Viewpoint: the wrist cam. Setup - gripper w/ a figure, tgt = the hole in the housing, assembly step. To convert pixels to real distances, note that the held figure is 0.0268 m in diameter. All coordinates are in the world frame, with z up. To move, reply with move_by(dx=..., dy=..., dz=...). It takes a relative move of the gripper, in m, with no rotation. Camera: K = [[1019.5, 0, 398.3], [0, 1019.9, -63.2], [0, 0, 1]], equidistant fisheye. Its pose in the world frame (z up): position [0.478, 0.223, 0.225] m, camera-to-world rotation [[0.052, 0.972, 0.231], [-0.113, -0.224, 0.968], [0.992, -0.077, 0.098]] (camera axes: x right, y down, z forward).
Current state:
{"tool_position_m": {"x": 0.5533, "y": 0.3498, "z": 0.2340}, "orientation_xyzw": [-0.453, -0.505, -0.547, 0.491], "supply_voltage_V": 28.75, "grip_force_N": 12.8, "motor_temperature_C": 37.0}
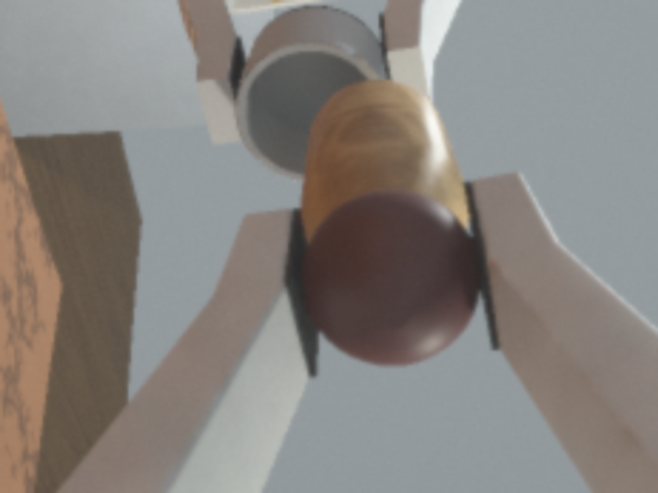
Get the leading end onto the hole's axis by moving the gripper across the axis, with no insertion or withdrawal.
move_by(dx=-0.0030, dy=0.0010, dz=-0.0129)
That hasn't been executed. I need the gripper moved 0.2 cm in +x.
move_by(dx=0.0020, dy=0.0000, dz=0.0000)
